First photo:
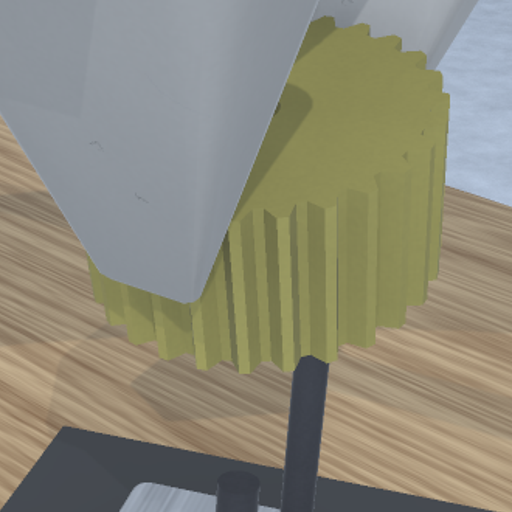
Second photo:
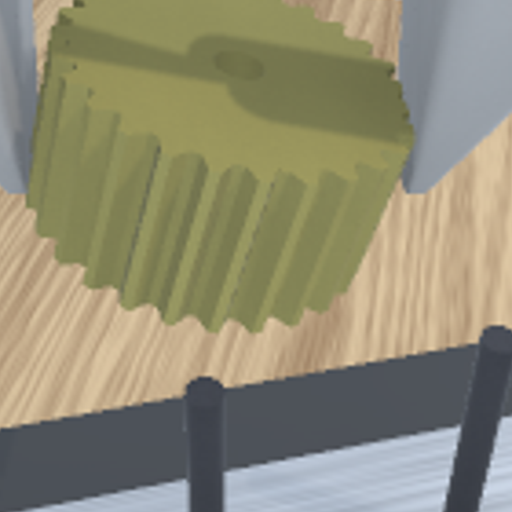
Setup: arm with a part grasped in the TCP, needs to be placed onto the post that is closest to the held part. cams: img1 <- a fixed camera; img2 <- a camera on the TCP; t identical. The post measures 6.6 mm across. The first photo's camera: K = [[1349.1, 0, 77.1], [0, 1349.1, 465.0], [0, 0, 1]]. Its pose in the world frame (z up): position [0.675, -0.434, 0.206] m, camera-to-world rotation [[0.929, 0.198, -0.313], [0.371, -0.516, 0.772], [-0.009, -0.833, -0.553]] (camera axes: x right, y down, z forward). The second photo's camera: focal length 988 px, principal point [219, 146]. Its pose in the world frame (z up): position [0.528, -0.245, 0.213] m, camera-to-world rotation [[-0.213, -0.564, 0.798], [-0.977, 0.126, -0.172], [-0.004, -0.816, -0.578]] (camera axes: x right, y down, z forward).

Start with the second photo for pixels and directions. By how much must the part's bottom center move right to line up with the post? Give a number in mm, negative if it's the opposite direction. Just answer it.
0.6
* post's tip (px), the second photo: [204, 391]
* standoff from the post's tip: 37.7 mm
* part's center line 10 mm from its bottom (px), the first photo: [258, 197]
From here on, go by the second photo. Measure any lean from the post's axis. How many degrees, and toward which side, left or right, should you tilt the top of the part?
14.2 degrees, left
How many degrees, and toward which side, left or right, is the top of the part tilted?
14.2 degrees, right
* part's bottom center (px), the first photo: [261, 257]
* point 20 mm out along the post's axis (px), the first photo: [246, 369]
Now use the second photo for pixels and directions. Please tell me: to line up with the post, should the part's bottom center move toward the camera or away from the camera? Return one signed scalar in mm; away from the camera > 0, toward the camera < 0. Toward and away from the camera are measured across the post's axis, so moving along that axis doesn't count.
-0.9
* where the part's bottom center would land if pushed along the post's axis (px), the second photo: [200, 387]
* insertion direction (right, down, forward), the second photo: [0.00, 0.82, 0.58]
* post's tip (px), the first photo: [238, 482]
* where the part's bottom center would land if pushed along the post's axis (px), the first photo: [245, 482]
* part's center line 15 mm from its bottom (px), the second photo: [222, 119]
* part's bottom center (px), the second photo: [196, 206]
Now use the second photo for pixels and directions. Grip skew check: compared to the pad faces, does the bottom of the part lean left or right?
left
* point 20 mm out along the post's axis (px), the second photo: [202, 302]
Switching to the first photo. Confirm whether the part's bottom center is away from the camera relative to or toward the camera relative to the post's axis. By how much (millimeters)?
0.2 mm away
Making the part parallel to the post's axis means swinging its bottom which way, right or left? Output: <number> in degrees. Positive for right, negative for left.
-5.9
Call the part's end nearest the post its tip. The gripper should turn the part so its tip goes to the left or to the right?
So the tip goes to the left.
